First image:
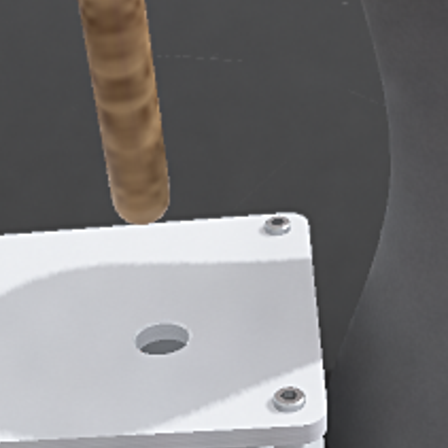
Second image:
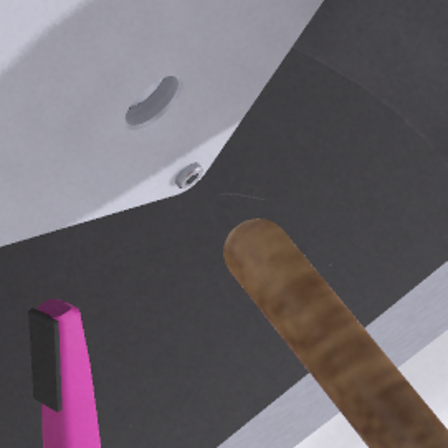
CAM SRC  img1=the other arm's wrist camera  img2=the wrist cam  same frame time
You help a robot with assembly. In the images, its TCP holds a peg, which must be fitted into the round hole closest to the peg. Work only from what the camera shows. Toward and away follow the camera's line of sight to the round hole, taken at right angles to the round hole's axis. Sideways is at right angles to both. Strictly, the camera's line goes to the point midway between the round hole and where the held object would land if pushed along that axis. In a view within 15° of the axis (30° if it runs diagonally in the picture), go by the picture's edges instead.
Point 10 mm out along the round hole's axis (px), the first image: (155, 284)
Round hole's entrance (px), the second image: (153, 103)
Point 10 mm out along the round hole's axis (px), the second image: (194, 153)
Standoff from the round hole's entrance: 22 mm

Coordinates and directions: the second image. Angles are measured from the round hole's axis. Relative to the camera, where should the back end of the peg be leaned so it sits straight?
Away from the camera

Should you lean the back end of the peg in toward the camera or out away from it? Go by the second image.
away
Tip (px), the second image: (238, 228)
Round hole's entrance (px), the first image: (161, 337)

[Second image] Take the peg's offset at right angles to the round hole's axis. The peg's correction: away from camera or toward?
Toward the camera.
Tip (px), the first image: (145, 221)
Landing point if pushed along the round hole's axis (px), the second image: (146, 114)
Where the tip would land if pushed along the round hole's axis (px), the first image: (159, 344)
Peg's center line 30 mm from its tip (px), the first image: (113, 15)

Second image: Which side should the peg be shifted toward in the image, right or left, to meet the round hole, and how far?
Right, 2 mm
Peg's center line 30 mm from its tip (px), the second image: (375, 399)

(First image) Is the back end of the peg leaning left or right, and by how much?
Left, 2°

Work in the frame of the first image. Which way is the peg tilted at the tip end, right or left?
Right
